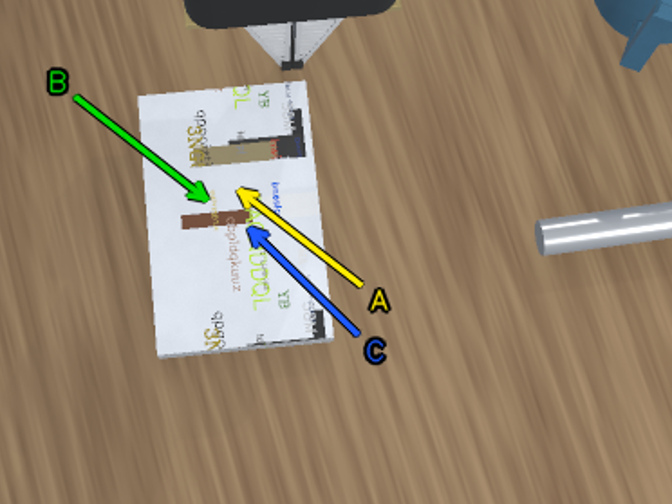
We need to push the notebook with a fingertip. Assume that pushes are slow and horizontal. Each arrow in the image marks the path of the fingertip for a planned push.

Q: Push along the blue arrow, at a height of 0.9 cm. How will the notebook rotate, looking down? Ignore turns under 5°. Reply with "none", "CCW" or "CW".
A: CW
